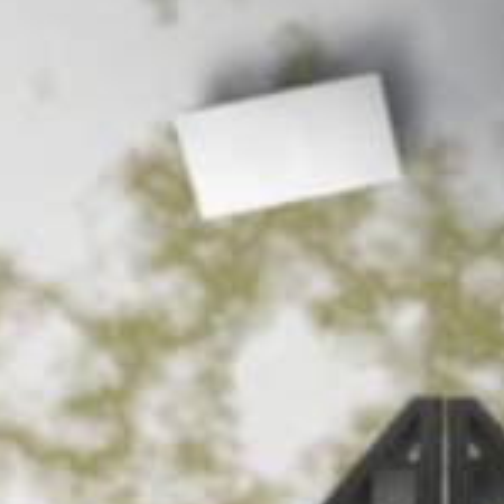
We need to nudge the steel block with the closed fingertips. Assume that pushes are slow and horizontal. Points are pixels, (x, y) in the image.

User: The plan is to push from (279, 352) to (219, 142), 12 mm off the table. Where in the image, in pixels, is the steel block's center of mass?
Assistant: (295, 141)

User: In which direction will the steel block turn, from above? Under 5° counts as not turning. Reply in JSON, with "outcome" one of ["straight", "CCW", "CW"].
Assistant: {"outcome": "CW"}
